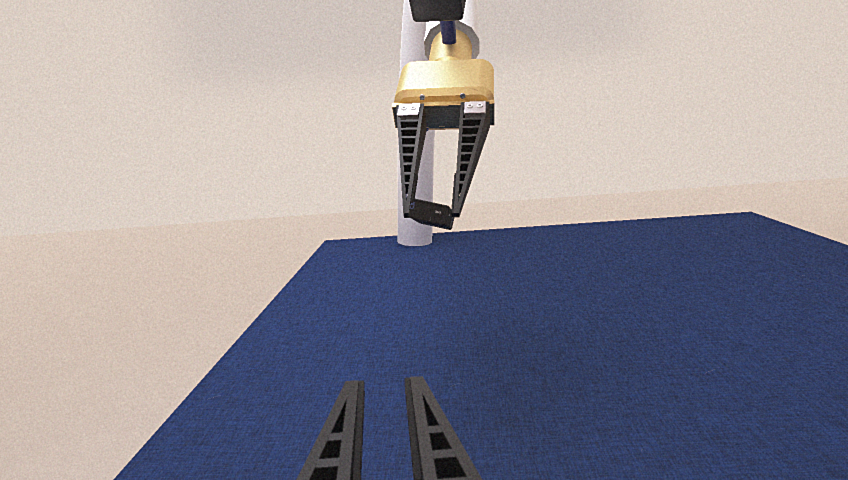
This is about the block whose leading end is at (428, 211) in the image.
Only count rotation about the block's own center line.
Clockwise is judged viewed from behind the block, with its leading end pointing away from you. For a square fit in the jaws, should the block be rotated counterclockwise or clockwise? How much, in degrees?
Clockwise, 12.5°

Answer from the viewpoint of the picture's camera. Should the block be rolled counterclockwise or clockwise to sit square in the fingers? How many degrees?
Counterclockwise, 12.5°

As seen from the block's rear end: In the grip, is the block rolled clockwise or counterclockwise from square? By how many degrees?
Counterclockwise, 12.5°
